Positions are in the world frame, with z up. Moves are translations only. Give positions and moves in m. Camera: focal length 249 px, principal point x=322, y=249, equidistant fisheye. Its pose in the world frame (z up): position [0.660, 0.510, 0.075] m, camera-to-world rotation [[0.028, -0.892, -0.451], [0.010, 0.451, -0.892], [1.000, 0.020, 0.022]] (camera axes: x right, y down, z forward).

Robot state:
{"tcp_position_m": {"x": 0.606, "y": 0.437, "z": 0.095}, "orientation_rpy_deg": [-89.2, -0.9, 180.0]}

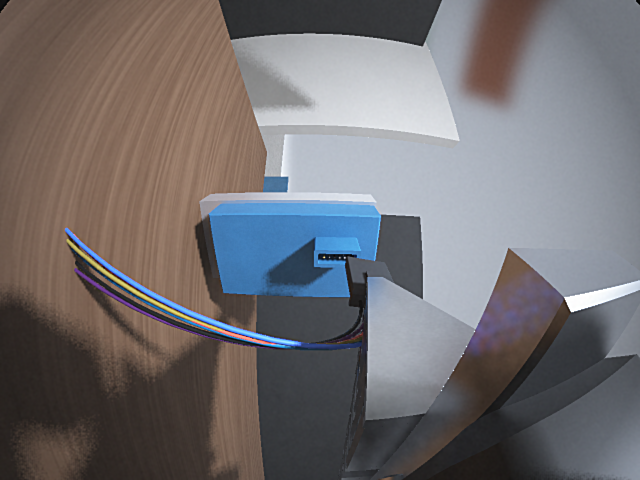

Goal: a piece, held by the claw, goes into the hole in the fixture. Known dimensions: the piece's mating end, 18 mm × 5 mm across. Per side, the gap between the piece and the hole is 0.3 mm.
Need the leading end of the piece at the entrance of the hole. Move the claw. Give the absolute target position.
{"x": 0.603, "y": 0.428, "z": 0.083}
